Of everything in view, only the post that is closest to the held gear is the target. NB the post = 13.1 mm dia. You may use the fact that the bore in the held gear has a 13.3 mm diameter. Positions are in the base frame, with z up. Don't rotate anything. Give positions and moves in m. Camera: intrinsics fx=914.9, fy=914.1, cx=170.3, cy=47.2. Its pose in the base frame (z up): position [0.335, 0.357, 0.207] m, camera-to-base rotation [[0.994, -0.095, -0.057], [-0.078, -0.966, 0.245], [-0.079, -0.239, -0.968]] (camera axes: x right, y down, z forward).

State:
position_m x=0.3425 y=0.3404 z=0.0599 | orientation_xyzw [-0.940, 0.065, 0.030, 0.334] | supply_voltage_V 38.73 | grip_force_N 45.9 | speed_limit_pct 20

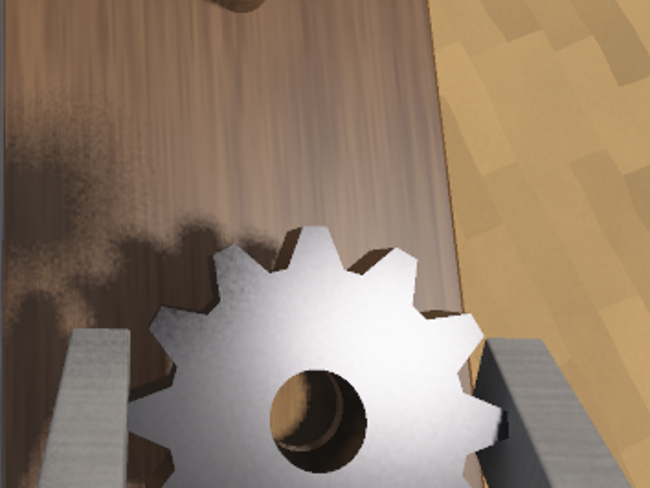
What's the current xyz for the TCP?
x=0.3425 y=0.3404 z=0.0599
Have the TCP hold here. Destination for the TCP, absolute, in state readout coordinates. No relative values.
x=0.3425 y=0.3404 z=0.0599
